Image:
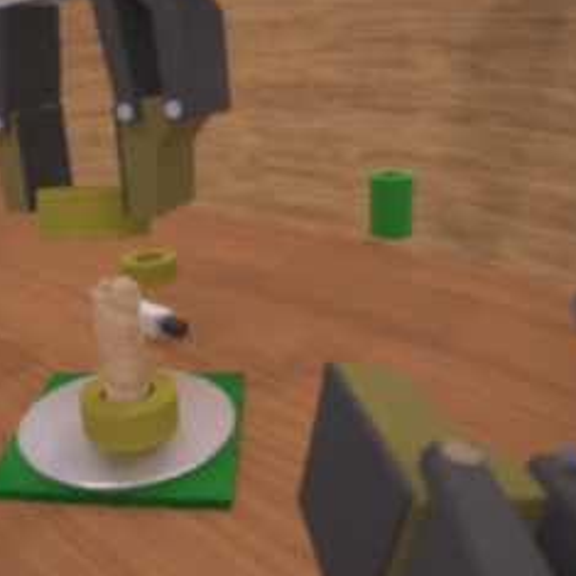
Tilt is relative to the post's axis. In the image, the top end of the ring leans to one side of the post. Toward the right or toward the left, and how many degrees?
Toward the right, 5.5°
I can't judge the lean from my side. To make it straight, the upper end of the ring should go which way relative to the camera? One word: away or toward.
toward
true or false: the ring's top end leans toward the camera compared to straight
false
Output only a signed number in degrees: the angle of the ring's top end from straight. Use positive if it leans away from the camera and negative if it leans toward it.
7.8
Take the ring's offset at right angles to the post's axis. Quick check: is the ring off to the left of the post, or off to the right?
It's off to the left.
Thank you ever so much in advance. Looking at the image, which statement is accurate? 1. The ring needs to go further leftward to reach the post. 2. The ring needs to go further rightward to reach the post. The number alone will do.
2
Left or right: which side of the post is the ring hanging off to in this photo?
left
